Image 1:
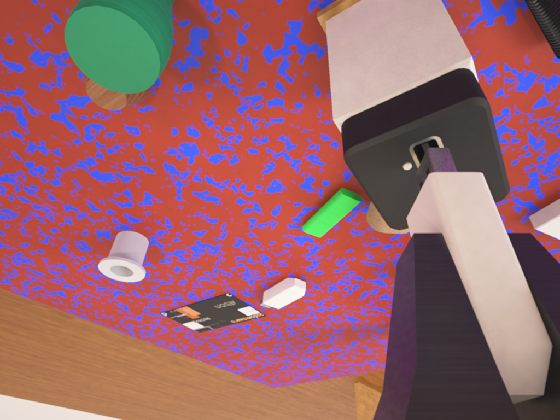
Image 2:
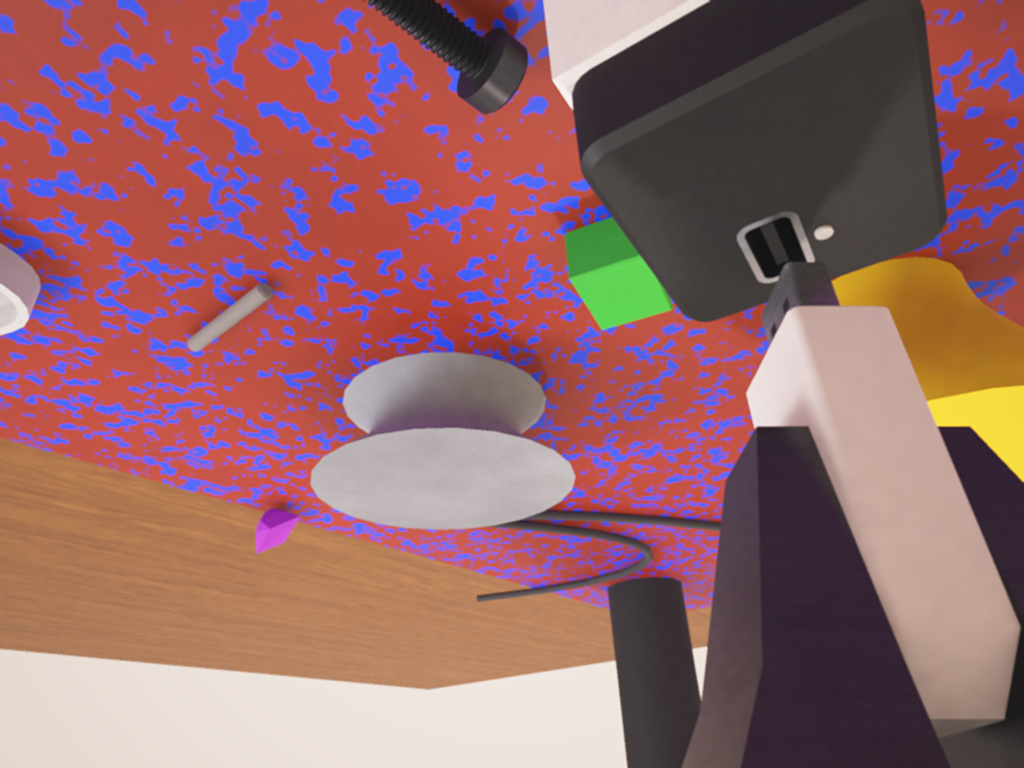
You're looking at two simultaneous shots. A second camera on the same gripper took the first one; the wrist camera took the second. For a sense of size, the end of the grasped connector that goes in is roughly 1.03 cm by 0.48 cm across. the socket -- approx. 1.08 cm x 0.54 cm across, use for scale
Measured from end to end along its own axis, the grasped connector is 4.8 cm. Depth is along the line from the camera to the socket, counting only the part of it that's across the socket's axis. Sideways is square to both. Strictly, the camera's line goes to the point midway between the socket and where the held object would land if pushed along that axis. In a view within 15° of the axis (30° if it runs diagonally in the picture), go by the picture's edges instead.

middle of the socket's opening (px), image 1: [430, 157]
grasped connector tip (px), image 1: [430, 162]
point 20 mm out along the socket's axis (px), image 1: [450, 224]
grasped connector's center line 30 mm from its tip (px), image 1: [469, 287]
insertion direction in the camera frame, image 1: [0.04, -0.78, 0.63]
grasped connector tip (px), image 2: [791, 290]
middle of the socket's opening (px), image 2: [776, 249]
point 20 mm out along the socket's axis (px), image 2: [821, 391]
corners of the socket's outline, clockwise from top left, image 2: [742, 232], [788, 214], [808, 264], [766, 280]
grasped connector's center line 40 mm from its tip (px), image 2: [896, 626]
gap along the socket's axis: 4.5 mm
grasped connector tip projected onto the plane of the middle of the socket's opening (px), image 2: [782, 262]
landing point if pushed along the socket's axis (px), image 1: [426, 149]
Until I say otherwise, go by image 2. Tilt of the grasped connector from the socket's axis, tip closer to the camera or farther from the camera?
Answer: farther
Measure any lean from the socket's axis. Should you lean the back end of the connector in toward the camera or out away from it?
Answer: away
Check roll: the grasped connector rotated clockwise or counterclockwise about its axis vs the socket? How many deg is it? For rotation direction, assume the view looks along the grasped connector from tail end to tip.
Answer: clockwise, 33°
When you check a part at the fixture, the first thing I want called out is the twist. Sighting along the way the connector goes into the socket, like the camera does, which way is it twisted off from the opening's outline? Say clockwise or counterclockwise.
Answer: clockwise
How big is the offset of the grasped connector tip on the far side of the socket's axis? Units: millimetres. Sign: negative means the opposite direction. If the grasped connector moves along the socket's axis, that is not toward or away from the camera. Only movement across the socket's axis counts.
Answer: 2.9
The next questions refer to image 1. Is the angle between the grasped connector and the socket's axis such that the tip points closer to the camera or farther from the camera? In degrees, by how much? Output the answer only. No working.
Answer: closer, 5°
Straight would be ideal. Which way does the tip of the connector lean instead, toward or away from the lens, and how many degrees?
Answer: Toward the lens, 5°
